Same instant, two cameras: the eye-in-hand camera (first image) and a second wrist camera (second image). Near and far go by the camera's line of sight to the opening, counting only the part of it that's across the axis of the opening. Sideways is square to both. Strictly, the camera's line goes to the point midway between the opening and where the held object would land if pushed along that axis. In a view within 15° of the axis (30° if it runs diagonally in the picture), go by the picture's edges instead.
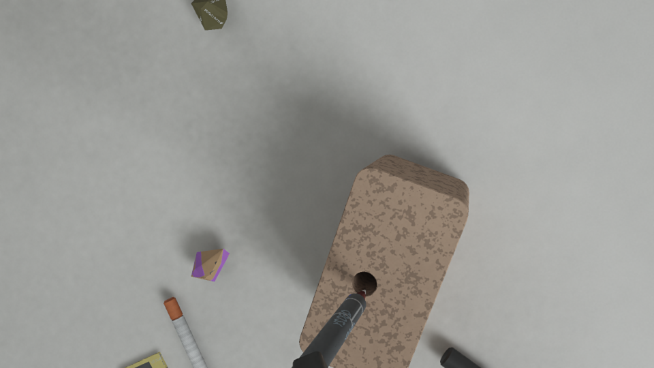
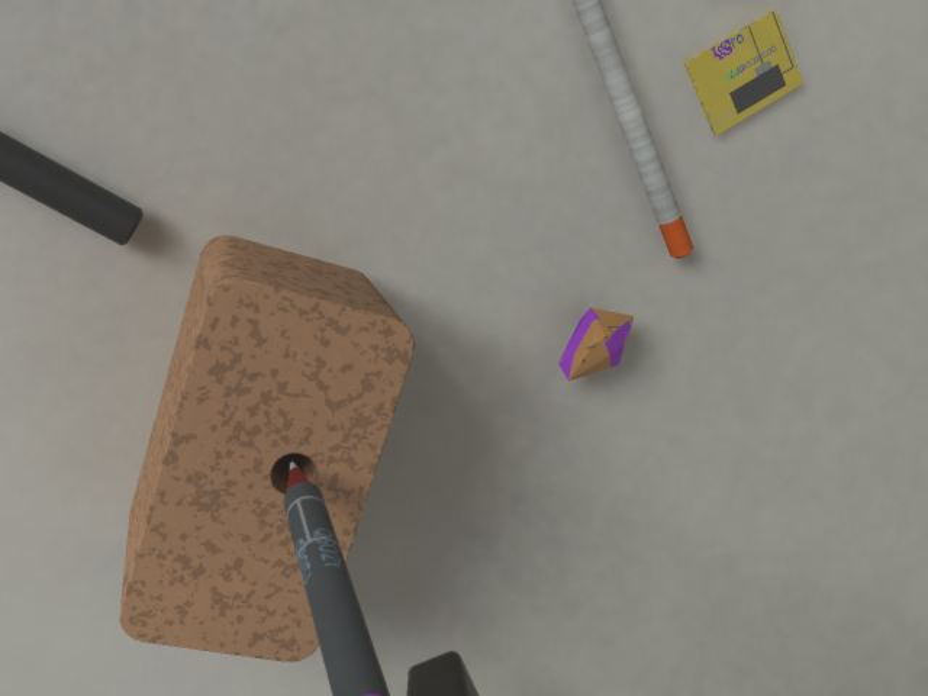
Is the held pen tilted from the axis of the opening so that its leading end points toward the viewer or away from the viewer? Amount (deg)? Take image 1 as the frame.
Away, 2 degrees
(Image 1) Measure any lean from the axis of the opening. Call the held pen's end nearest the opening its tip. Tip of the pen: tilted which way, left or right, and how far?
2° to the right
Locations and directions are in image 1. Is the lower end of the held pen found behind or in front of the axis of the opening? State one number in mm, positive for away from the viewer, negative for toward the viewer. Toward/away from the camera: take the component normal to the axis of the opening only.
2.5
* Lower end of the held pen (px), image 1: (364, 290)
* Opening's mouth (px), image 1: (364, 283)
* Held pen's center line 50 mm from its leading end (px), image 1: (336, 330)
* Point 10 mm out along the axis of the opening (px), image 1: (359, 291)
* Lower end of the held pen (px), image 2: (292, 463)
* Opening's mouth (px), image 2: (294, 474)
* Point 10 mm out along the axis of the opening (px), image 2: (298, 491)
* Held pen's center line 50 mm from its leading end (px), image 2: (324, 571)
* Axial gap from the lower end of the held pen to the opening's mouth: 0.2 mm
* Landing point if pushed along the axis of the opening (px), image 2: (292, 463)
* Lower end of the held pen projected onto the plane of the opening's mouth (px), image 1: (364, 290)
